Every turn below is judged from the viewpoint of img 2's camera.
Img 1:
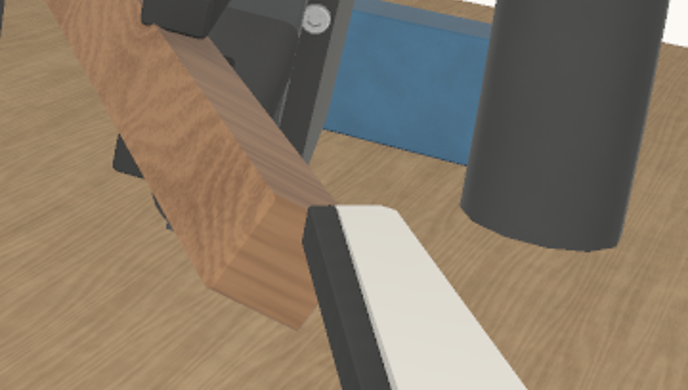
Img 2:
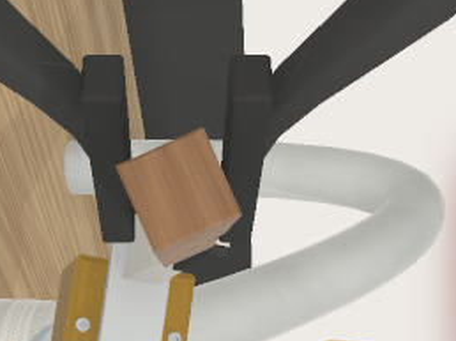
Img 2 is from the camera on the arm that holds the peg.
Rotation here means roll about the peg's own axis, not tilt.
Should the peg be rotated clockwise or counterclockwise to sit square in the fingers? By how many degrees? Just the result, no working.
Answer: Clockwise, 24 degrees

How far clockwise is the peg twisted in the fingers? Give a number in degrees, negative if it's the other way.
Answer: -24

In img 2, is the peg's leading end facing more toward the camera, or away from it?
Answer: Away
